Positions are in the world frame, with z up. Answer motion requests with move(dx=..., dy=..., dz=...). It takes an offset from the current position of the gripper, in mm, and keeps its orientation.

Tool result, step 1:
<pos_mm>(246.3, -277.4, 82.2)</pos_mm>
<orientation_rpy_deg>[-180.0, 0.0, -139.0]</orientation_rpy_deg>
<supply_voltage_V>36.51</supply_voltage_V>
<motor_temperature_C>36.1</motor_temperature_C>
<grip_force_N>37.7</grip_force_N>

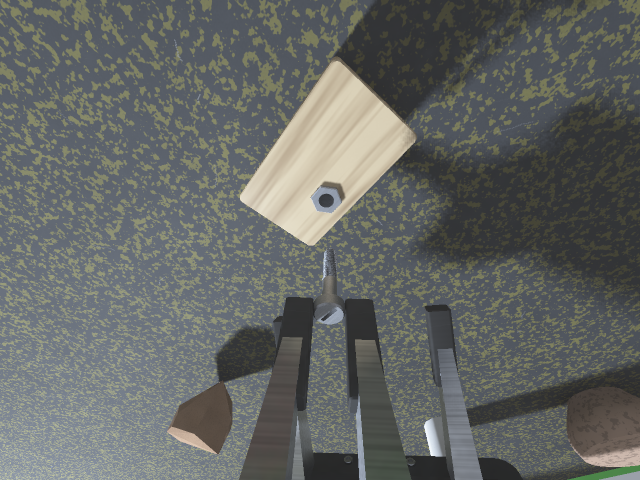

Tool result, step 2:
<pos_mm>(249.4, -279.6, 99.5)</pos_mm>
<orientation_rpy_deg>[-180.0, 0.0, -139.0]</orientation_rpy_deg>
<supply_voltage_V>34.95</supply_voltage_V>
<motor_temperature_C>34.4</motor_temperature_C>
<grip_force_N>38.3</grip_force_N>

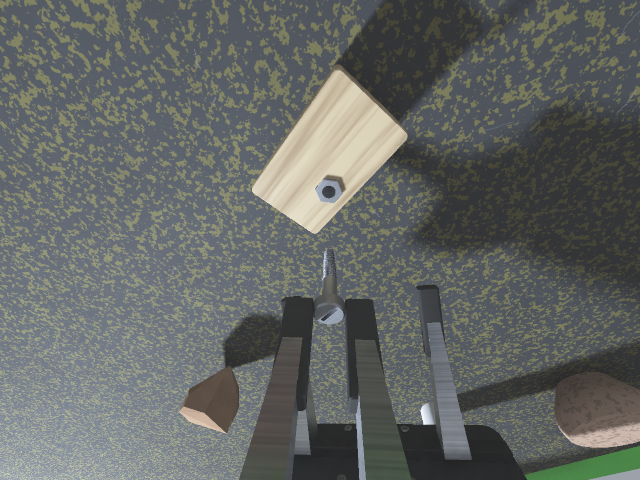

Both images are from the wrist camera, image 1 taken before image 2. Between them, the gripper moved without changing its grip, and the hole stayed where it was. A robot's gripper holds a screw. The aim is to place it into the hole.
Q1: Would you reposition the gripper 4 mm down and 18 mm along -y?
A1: move(dx=0.0, dy=-18.0, dz=-4.0)
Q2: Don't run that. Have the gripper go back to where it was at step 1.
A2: move(dx=-3.1, dy=2.2, dz=-17.3)
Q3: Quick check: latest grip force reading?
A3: 38.3 N
